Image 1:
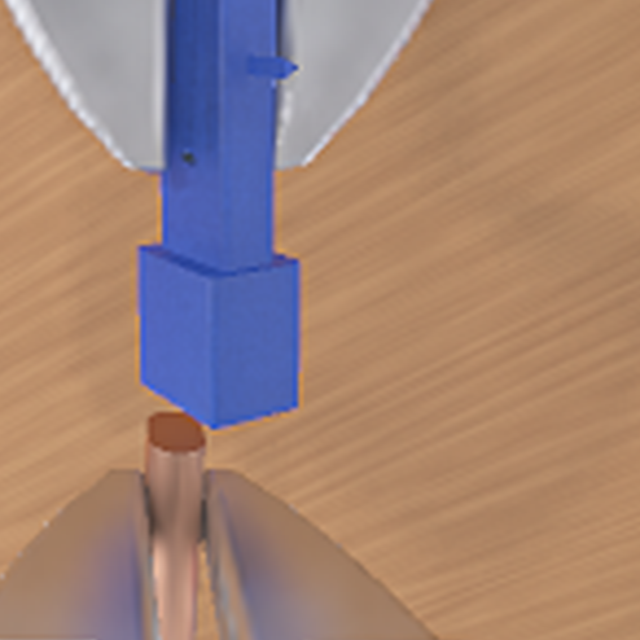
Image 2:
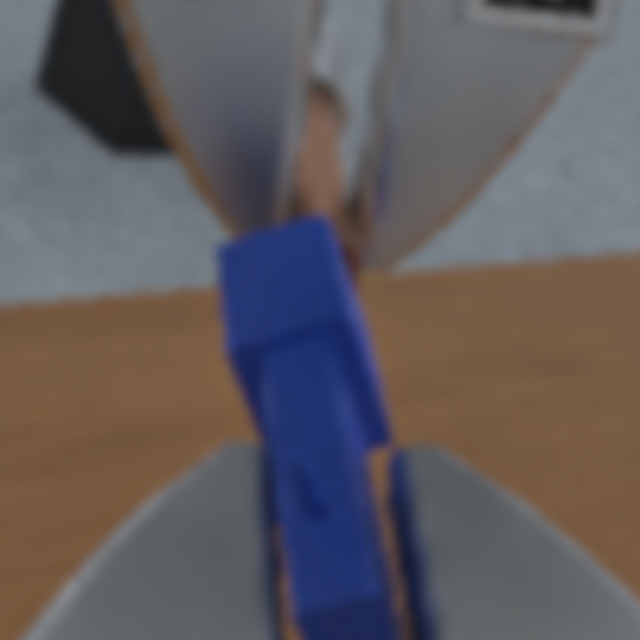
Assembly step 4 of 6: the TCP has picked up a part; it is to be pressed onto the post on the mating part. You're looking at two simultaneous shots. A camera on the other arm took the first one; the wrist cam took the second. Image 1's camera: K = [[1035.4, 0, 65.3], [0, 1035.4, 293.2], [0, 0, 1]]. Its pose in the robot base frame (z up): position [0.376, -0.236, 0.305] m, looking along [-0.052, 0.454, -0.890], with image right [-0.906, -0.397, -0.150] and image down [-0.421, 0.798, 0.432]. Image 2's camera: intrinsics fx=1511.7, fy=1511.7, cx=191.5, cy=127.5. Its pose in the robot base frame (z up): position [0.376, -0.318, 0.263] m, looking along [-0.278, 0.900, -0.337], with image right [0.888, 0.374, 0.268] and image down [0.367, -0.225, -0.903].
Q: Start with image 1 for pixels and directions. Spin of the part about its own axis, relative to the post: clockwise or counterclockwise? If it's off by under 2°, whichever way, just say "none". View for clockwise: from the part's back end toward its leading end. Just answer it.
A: counterclockwise
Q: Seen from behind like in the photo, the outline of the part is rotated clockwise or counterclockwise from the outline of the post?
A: counterclockwise
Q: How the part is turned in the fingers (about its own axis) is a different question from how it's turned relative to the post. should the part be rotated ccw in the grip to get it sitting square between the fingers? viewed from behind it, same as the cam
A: no
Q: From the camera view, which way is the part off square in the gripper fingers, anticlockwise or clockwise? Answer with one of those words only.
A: anticlockwise
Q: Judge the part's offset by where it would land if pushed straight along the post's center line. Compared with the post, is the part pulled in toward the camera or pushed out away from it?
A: Pulled in
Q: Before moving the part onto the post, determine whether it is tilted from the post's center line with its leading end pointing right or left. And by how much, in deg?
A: right, 3°
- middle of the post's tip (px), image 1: (175, 431)
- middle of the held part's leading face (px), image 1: (217, 395)
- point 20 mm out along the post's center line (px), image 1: (181, 276)
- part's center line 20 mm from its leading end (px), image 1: (215, 231)
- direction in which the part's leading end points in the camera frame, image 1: [0.05, 0.95, 0.29]
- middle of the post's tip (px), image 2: (325, 284)
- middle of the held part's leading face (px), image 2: (292, 289)
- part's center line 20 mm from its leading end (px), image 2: (315, 418)
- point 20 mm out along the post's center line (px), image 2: (341, 399)
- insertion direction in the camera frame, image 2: [0.00, -0.46, 0.89]
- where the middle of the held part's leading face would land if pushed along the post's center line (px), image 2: (289, 258)
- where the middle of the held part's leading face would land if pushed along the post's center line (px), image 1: (214, 441)
